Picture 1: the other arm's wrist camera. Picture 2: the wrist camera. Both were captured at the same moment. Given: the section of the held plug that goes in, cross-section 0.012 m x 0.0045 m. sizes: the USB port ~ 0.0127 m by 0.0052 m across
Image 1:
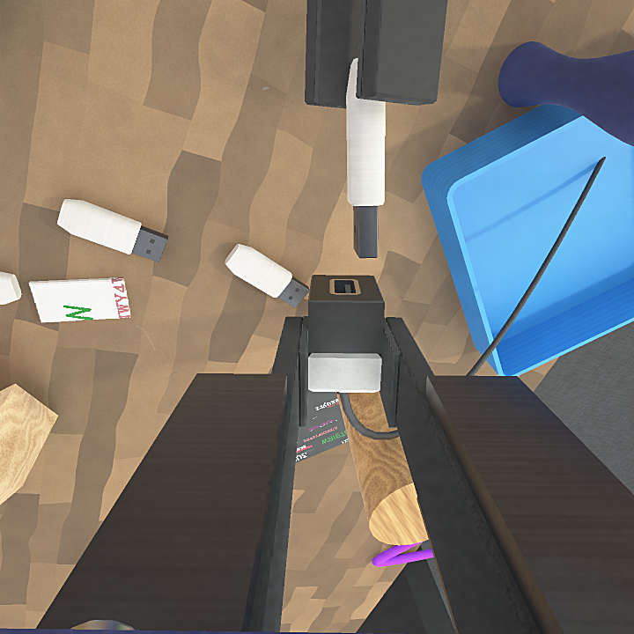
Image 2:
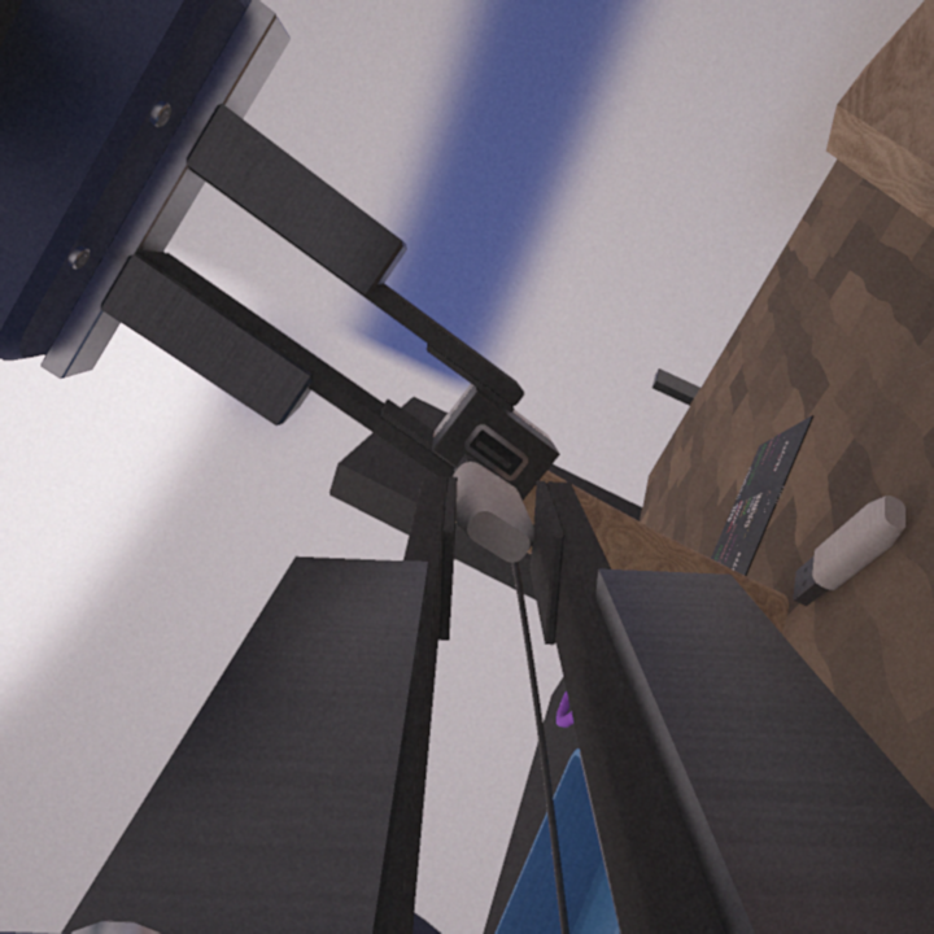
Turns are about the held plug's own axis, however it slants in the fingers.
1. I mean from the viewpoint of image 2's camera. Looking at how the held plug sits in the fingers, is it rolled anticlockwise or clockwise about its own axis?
clockwise
